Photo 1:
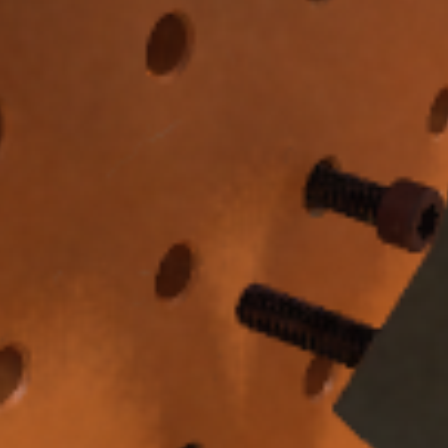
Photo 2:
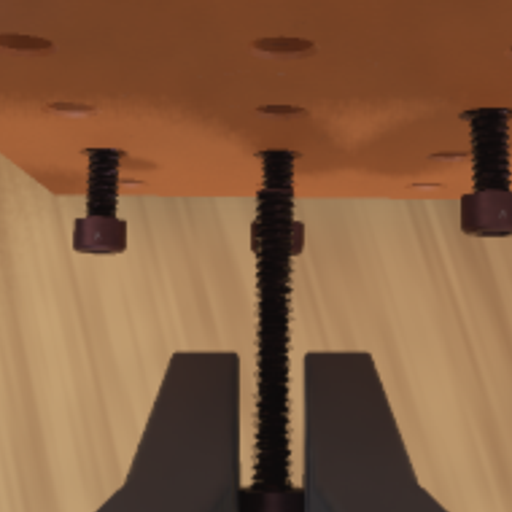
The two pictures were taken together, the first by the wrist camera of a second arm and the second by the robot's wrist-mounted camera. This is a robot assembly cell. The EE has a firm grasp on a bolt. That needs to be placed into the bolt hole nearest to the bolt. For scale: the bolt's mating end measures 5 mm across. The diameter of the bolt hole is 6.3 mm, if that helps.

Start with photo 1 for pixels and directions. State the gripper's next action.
It's lined up and straight, so slide it straight in.

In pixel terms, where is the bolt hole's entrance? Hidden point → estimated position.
[178, 273]

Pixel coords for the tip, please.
[248, 304]

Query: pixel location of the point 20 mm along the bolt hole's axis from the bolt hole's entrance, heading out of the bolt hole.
[329, 331]

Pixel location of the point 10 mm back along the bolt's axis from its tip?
[326, 333]

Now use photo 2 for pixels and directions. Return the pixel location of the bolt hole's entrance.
[279, 112]

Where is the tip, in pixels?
[275, 191]

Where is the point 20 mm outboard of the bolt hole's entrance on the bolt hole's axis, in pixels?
[278, 275]

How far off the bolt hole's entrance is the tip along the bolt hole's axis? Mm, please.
9.9 mm

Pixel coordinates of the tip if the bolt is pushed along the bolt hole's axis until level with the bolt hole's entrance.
[275, 112]

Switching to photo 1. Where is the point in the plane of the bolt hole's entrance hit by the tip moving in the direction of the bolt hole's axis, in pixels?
[175, 275]
